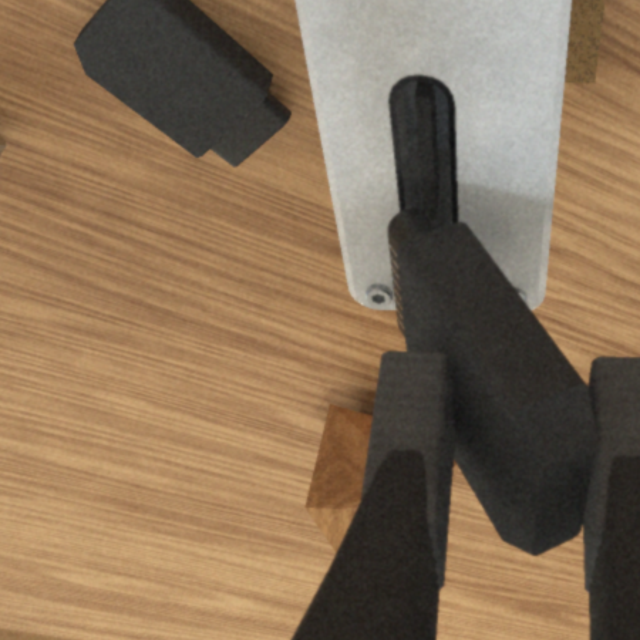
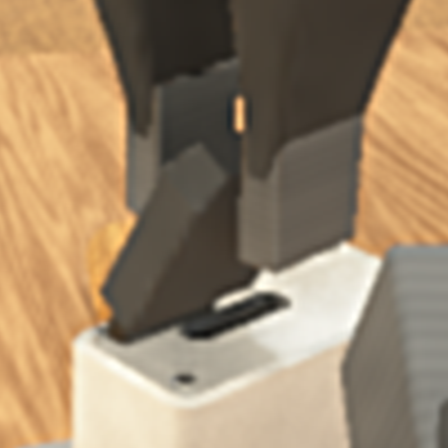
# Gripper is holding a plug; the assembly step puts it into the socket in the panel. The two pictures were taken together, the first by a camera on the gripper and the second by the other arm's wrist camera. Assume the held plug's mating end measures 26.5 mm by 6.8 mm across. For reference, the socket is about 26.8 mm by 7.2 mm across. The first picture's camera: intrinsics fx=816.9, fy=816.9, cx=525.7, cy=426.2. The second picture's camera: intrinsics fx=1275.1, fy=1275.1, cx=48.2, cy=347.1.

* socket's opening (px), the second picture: (234, 315)
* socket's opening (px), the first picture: (426, 165)
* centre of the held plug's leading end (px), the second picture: (159, 317)
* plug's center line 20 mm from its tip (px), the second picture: (199, 252)
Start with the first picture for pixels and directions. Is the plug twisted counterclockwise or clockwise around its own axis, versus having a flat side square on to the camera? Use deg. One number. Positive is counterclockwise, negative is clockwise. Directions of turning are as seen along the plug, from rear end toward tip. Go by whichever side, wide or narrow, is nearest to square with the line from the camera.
-21
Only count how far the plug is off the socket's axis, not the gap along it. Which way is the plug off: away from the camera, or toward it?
away
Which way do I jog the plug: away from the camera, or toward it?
toward
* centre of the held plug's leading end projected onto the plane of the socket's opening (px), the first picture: (413, 256)
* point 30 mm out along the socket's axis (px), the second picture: (245, 177)
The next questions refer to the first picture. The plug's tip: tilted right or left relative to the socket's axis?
left
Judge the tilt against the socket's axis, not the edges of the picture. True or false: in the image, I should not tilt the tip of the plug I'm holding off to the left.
True
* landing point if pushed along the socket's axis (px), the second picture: (159, 336)
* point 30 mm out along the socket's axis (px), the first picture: (410, 316)
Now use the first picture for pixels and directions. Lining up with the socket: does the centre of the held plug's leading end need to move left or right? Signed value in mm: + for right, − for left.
0
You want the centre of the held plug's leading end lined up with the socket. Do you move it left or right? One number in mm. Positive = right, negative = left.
0
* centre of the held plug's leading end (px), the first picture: (411, 273)
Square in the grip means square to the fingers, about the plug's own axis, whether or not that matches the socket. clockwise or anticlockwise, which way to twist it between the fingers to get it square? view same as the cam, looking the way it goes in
anticlockwise
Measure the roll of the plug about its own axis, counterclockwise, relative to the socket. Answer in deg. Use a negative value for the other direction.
-1
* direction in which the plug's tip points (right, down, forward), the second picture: [-0.29, 0.58, 0.76]
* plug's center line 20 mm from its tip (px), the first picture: (467, 358)
